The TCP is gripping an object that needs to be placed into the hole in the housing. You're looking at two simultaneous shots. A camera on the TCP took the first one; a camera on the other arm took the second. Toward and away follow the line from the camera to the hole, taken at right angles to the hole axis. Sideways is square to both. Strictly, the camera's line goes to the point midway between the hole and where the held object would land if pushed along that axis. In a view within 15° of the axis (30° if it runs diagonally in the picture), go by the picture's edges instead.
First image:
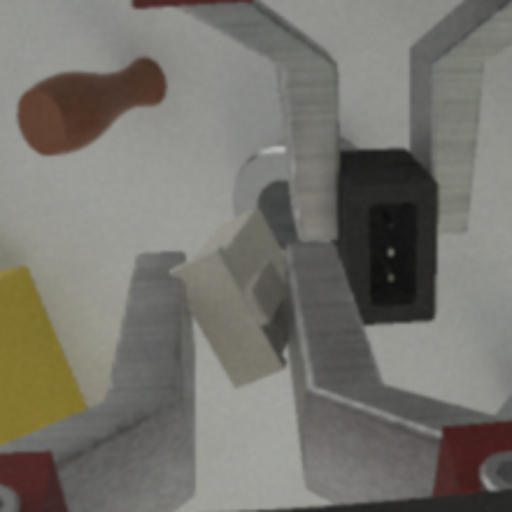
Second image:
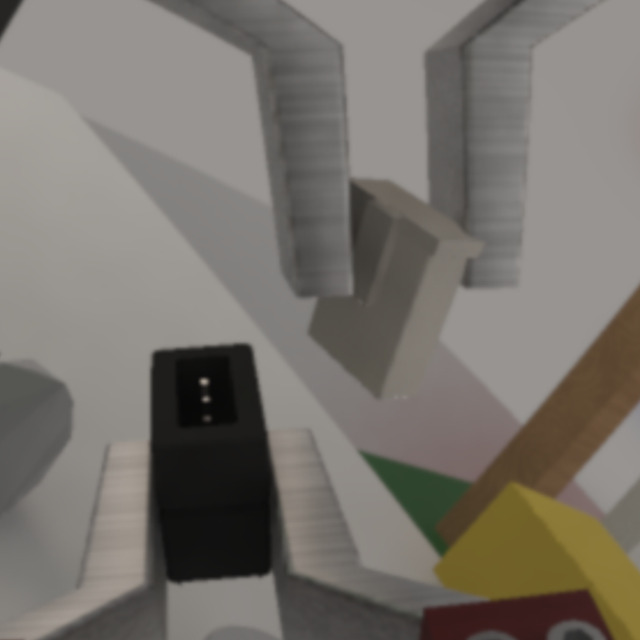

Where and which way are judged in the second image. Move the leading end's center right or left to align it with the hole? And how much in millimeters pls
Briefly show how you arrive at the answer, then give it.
Leading end at (360, 364), hole at (204, 389)
Gap along the axis ≈ 2.7 mm
Pushed straight in, it lands at (359, 382)
Its miss has a component of 155.3 px right
Scale that way ≈ 8.03 px/mm
Offset = 155.3 / 8.03 = 19.3 mm
Answer: 19.3 mm left

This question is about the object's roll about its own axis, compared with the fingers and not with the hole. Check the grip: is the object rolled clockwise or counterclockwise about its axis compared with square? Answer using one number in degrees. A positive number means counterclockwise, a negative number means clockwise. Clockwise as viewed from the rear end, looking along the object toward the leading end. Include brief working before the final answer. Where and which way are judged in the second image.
Across its leading end, its midline runs from (324, 332) to (398, 399)
Square in the fingers, that would run from (349, 333) to (372, 398)
So it's rolled about 26° counterclockwise
Answer: 26

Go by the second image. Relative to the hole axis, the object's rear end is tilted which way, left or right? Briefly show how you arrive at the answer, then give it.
Leading end at (360, 364)
20 mm back along its center line: (410, 217)
If it were straight, that would be at (364, 213)
The difference has a component of 46.2 px right
At about 8.77 px/mm, that's 46.2 / 8.77 = 5.3 mm
Its rear end leans asin(5.3 / 20) = 15° that way, so its leading end points left
Answer: Right

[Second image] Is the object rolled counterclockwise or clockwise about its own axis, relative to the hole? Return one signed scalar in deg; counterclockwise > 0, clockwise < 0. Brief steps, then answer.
Across its leading end, its midline runs from (324, 332) to (398, 399)
Matched to the hole, that would run from (349, 333) to (372, 398)
So it's rolled about 26° counterclockwise
Answer: 26

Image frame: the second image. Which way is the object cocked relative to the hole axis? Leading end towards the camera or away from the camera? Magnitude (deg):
2° towards

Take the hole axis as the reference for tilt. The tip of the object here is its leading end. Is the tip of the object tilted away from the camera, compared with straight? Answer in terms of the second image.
No

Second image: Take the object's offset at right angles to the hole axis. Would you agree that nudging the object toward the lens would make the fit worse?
No

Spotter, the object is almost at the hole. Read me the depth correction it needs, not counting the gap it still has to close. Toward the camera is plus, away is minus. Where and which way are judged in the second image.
+1.0 mm
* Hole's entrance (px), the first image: (393, 255)
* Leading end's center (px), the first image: (264, 262)
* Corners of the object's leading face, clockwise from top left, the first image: (218, 225), (258, 206), (309, 299), (269, 316)
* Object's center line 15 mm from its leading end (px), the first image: (238, 302)
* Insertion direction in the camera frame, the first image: [-0.04, -0.38, 0.93]
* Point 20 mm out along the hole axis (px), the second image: (193, 242)
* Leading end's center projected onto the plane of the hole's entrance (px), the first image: (263, 256)

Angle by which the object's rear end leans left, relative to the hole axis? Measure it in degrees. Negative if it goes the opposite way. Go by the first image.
15

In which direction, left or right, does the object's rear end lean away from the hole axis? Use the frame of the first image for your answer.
Left
